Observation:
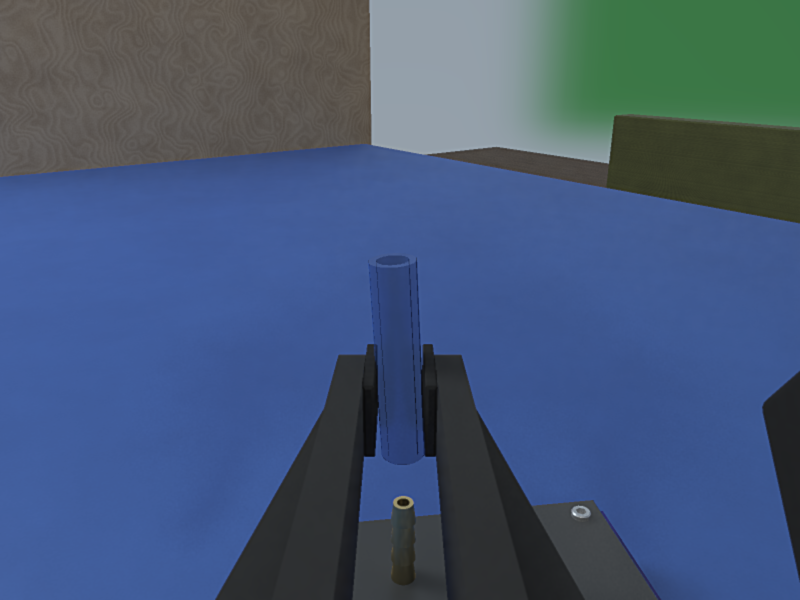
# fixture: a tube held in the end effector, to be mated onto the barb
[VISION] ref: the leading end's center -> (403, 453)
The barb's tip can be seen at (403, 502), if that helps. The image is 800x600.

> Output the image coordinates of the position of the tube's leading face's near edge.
(403, 466)
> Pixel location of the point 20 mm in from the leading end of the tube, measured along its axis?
(397, 352)
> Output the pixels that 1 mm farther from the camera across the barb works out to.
3.3
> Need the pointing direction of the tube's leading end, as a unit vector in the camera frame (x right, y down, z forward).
[0.05, 0.94, 0.35]
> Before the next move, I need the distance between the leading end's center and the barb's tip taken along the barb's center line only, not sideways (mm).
13
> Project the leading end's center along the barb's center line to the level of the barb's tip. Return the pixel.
(403, 513)
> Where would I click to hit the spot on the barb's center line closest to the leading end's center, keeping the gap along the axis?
(403, 442)
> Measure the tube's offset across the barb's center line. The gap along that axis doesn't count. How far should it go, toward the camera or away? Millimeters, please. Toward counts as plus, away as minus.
-3 mm
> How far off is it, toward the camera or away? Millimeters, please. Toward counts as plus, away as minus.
+3 mm
